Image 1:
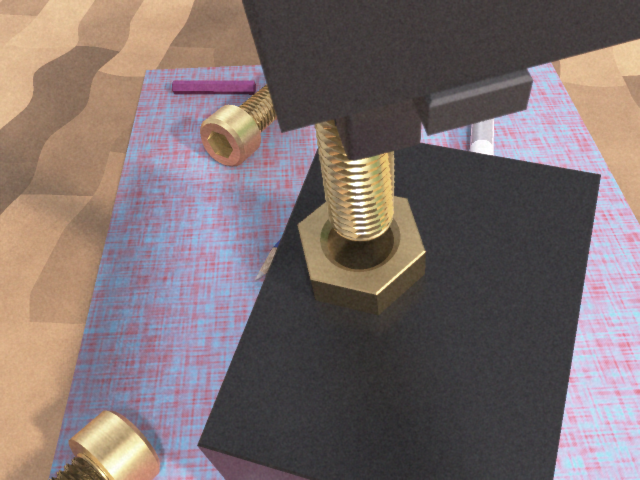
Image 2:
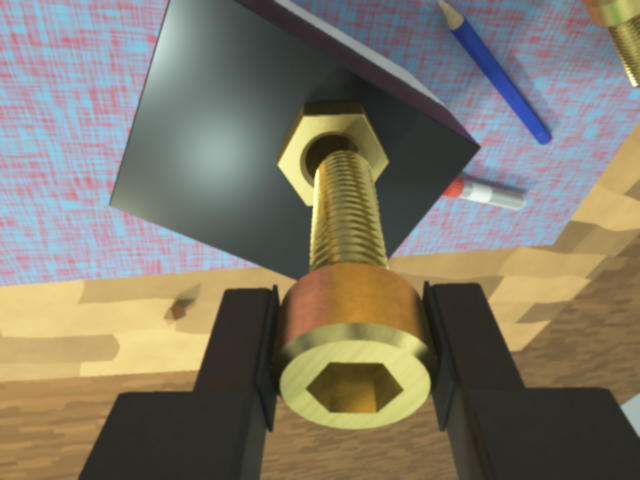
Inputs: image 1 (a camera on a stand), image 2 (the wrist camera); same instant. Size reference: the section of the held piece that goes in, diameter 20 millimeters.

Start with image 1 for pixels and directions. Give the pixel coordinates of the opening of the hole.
(360, 237)
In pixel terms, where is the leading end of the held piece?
(361, 214)
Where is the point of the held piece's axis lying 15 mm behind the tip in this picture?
(359, 186)
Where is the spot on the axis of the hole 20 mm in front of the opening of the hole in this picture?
(355, 199)
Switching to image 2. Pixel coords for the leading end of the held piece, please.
(344, 175)
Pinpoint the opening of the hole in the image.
(333, 163)
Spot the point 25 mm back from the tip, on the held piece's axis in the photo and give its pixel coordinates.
(345, 213)
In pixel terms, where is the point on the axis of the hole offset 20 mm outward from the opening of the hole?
(336, 190)
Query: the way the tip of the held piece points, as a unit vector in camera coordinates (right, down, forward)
[0.03, -0.59, 0.81]
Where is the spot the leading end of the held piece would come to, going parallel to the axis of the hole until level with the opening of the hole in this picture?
(342, 167)
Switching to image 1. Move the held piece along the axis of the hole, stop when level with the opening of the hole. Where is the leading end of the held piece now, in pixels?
(362, 226)
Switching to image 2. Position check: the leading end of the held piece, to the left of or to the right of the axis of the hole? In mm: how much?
Right, 3.3 mm
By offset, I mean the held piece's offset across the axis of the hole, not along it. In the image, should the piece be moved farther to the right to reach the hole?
No
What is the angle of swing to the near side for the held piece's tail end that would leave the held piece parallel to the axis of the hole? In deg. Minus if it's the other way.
0
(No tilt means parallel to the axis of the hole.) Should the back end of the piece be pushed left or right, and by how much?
Right, 3°
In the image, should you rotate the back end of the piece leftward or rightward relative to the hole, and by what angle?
Rightward, 3°
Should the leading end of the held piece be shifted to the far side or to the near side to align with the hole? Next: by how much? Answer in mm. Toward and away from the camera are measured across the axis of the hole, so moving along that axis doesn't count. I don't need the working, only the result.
Near side, 2.1 mm
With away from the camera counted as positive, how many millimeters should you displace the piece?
-2.1 mm
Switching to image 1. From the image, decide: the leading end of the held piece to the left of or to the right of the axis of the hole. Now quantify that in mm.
Right, 1.1 mm
